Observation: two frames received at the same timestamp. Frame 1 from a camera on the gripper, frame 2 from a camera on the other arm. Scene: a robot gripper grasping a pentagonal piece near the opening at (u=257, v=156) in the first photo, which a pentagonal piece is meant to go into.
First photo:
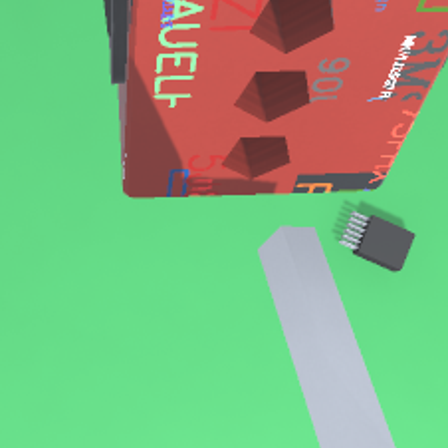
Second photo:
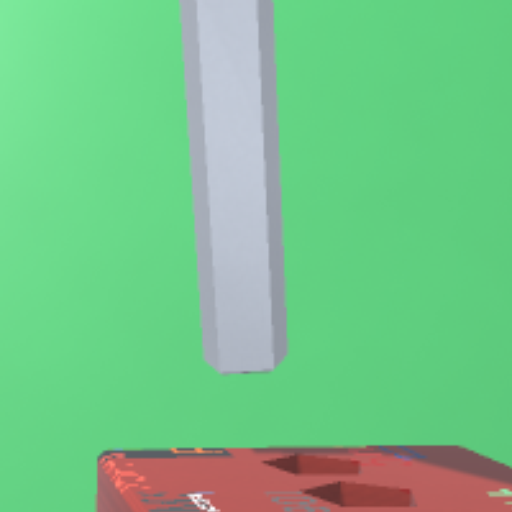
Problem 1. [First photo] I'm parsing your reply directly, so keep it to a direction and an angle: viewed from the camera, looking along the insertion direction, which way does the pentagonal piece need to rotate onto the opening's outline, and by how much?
counterclockwise 14°

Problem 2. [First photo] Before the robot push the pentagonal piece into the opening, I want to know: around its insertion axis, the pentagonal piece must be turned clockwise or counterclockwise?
Counterclockwise

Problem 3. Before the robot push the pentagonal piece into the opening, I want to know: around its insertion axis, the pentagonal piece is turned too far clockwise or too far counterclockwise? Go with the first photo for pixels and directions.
Too far clockwise

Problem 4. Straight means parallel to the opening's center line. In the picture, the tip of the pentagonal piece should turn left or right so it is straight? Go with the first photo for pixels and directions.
right

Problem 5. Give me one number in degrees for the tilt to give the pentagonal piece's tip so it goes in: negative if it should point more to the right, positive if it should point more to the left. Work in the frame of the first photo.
-9°

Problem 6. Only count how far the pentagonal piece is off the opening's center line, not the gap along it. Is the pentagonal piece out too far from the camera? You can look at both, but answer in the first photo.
Yes

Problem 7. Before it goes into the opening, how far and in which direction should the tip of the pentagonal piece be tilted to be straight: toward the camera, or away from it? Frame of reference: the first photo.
7° toward the camera

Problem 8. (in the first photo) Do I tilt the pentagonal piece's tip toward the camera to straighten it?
Yes.

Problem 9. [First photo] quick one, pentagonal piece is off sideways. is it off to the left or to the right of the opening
to the right

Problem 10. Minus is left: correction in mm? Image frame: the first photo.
-3.4 mm
